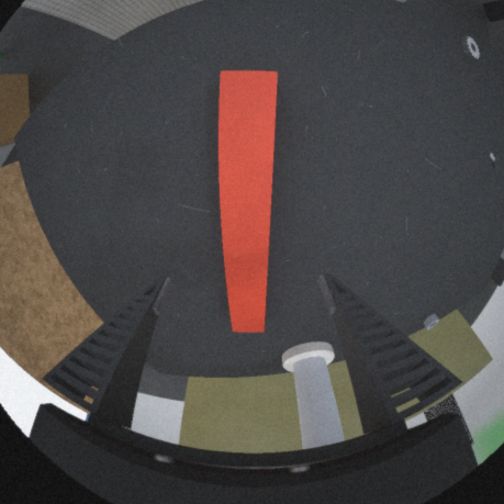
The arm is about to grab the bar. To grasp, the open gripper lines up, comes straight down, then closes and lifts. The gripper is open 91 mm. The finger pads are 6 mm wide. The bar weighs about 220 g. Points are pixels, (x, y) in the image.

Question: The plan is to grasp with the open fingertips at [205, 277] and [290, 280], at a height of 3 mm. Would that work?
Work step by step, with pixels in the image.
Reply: Way in: clear.
The fingers overlap it by 23 mm from their tips.
Width at the pads: 36 mm
Once gripped, the pads press on it head-on.
Weight: about 220 g
Center of mass: [246, 235], 60 mm horizontally from the middle of where it's gripped
The pads can hold that.
Answer: Yes.
